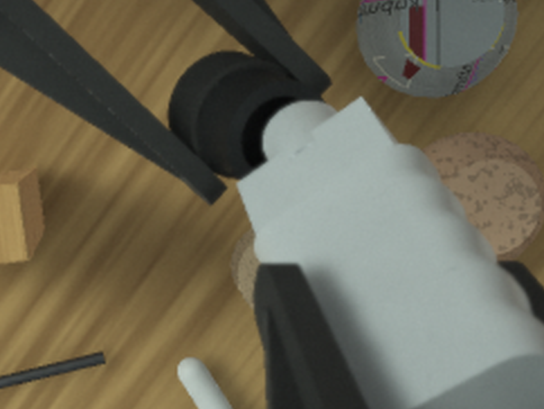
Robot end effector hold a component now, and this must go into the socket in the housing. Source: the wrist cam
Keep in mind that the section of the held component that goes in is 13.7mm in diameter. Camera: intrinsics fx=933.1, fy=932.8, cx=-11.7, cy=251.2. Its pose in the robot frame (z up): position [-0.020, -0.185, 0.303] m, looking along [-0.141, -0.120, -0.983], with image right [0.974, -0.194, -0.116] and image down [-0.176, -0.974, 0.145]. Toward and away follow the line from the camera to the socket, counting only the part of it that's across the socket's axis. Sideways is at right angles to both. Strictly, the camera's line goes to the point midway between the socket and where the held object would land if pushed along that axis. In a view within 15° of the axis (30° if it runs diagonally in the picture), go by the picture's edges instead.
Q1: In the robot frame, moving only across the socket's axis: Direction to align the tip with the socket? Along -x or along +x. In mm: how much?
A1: -x, 2.6 mm

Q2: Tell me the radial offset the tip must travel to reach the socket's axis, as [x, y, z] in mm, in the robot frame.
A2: [-2.6, -0.5, 0.6]

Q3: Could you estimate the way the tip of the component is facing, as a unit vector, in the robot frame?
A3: [0.00, 0.48, -0.87]

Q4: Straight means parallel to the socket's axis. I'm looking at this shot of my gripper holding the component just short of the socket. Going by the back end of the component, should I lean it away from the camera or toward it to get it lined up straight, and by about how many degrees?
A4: Away from the camera, 4.2°

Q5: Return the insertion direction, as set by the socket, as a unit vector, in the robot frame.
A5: [-0.27, 0.27, -0.92]

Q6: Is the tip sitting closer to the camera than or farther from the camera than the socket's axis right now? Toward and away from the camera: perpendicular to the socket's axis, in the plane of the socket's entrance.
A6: farther

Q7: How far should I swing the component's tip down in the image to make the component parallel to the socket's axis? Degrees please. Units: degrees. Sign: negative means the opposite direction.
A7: +19.4
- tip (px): [301, 134]
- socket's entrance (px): [279, 136]
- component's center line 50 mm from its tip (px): [402, 326]
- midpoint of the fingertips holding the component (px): [377, 276]
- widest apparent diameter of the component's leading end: 80 px
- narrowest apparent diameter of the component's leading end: 62 px
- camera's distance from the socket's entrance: 17.3 cm
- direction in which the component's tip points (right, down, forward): [0.01, -0.60, 0.80]
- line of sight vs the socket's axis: 32.1 deg
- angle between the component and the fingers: 0.0 deg
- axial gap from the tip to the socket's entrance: 2.9 mm
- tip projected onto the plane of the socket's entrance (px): [293, 130]
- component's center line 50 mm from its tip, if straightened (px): [507, 230]
